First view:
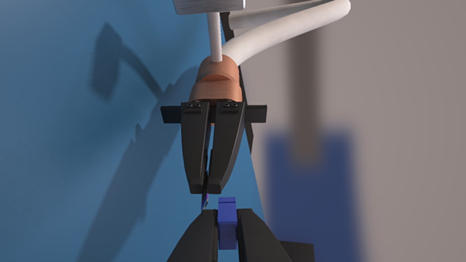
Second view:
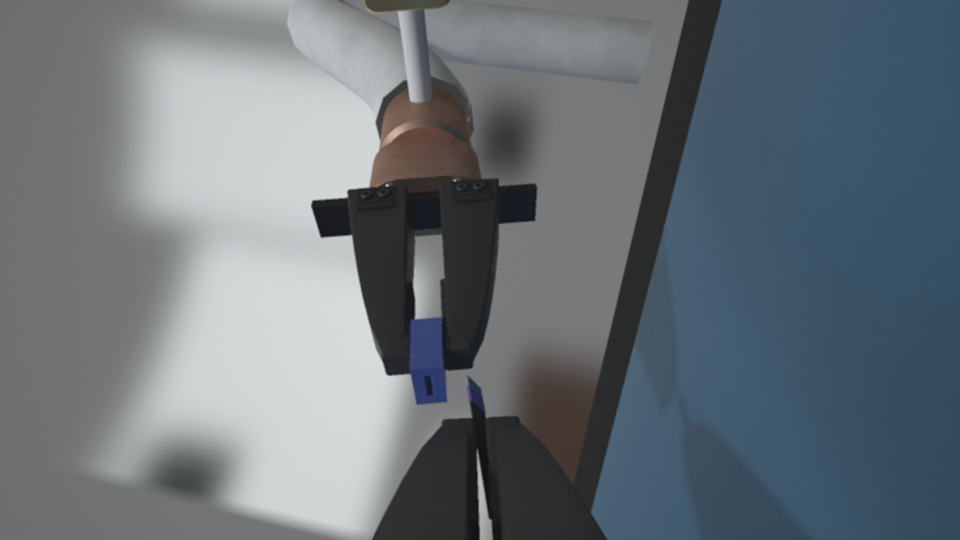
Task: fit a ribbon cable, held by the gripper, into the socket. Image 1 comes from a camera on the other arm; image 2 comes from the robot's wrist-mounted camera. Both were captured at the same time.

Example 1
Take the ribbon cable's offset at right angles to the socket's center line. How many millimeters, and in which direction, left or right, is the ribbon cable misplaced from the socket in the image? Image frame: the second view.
15 mm, right
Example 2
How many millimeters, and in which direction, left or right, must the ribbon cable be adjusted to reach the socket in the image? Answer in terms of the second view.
15 mm, left
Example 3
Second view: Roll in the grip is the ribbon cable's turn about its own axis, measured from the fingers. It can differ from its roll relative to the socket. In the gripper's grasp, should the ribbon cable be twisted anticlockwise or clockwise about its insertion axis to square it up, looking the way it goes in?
Clockwise
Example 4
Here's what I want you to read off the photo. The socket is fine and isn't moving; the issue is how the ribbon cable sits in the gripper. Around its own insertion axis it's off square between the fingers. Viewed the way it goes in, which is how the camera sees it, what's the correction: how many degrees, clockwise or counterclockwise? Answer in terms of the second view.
26.0 degrees clockwise
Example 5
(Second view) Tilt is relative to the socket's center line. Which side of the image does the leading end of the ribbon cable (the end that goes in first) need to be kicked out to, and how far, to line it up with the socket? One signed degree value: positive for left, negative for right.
-4.0°
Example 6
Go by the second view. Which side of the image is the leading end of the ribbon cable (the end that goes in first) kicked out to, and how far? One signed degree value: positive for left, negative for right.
4.0°
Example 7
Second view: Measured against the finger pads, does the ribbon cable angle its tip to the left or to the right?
left
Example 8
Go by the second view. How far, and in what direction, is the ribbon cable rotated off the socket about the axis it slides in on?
26.2 degrees counterclockwise
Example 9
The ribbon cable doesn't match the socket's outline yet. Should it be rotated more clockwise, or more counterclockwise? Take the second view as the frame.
It should be rotated more clockwise.
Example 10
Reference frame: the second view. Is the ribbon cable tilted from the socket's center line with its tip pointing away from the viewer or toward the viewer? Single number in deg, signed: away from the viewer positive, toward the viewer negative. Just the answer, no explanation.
-2.0
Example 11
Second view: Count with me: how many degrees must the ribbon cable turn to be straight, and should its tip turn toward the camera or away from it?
2.0 degrees, away from the camera.
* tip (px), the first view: (204, 208)
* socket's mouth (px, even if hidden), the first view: (227, 210)
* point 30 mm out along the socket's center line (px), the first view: (226, 185)
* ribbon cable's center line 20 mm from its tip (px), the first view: (204, 191)
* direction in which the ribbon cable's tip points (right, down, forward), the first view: [0.08, 0.28, -0.96]
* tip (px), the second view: (473, 382)
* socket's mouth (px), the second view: (429, 386)
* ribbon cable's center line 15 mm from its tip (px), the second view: (479, 421)
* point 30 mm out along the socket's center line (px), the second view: (430, 470)
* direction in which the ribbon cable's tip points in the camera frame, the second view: [-0.14, -0.67, 0.73]
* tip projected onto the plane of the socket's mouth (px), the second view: (472, 380)
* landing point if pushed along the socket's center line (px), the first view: (204, 208)
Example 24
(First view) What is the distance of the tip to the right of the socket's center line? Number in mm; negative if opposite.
-15
